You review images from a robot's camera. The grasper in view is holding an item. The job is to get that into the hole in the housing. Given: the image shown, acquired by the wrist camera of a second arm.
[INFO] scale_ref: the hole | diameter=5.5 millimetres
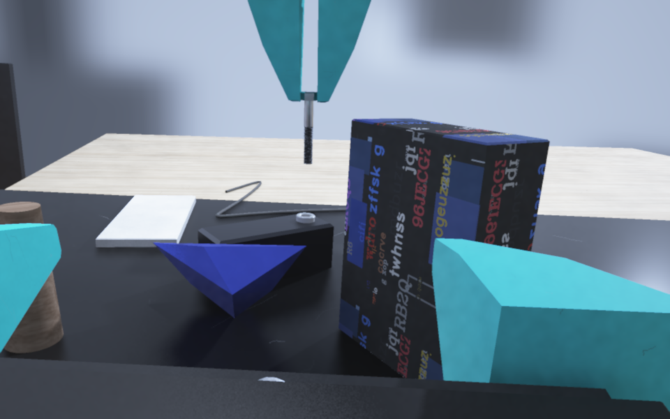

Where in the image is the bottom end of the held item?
(307, 163)
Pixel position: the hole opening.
(305, 215)
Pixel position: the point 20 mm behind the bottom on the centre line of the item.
(308, 124)
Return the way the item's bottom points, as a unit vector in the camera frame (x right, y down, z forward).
[-0.03, 0.96, 0.28]
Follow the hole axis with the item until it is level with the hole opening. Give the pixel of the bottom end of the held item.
(305, 215)
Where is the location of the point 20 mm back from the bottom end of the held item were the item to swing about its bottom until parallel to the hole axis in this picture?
(309, 124)
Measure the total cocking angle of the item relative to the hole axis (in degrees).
1.3
